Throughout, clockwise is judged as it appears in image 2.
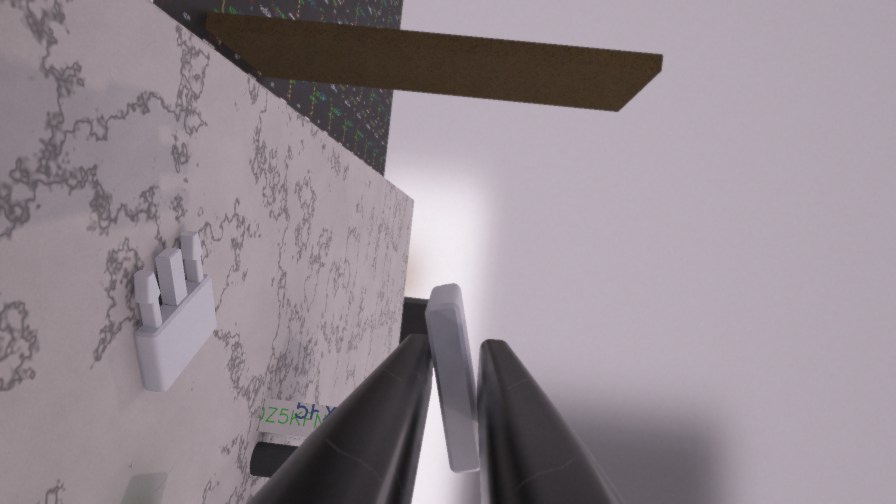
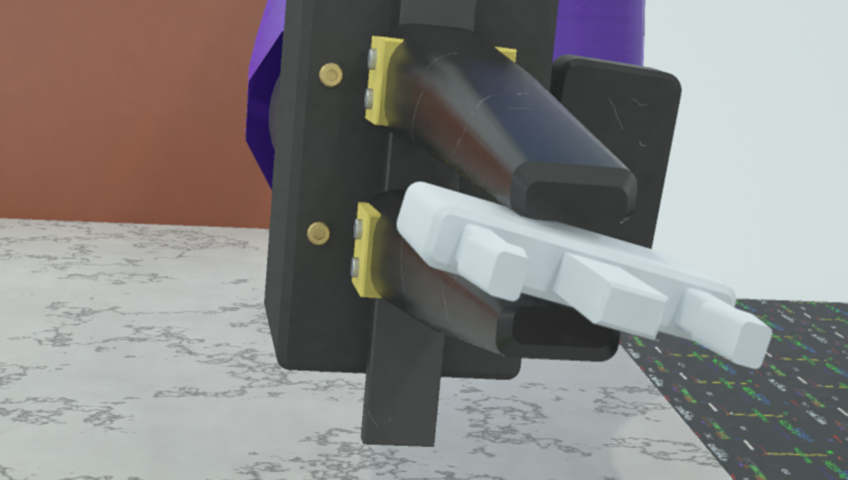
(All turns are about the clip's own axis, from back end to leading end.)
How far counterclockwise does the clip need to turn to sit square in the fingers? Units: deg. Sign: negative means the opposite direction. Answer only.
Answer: 12.2
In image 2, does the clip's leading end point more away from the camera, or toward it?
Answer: Toward
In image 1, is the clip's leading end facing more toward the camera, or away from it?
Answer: Away
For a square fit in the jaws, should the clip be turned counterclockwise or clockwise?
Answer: Counterclockwise
